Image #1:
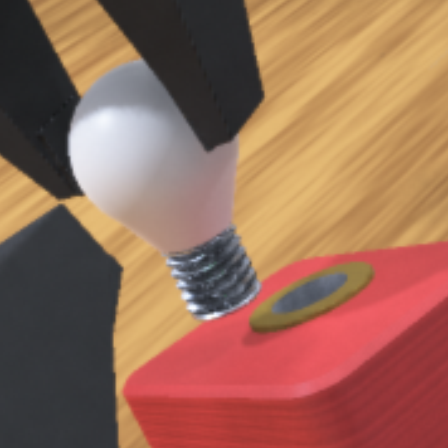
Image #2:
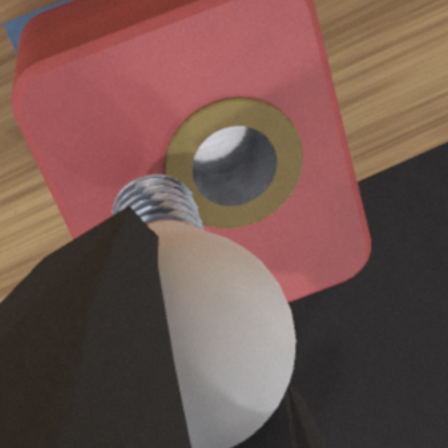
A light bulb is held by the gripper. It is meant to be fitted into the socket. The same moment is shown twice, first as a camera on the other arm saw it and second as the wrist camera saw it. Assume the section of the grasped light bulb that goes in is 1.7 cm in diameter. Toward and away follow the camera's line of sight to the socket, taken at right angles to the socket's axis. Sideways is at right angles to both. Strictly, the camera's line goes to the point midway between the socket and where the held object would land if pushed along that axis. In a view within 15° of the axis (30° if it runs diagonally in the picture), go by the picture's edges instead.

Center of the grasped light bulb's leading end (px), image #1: (227, 302)
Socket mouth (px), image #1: (309, 293)
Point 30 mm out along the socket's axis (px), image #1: (252, 172)
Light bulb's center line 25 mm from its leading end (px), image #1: (179, 199)
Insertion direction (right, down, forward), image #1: [0.42, 0.87, 0.25]
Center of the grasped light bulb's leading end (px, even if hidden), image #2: (152, 207)
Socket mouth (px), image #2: (235, 167)
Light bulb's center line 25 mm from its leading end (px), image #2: (171, 287)
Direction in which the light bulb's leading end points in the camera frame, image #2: [-0.15, -0.54, 0.83]
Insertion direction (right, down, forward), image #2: [-0.15, -0.44, 0.88]
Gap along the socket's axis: 8 mm
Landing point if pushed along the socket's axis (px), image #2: (147, 189)
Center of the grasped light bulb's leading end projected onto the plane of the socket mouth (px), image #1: (243, 336)

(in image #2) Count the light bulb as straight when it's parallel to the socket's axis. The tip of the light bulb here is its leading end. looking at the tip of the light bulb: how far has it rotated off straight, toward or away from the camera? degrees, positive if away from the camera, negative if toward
-6°

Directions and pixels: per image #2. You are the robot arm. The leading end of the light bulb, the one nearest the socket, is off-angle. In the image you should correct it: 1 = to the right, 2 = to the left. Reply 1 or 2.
2

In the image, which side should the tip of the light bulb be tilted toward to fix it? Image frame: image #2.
Left

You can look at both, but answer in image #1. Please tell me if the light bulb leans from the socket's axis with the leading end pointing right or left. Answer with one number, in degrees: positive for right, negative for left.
-1

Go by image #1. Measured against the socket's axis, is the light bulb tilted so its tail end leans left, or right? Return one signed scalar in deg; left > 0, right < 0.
-1
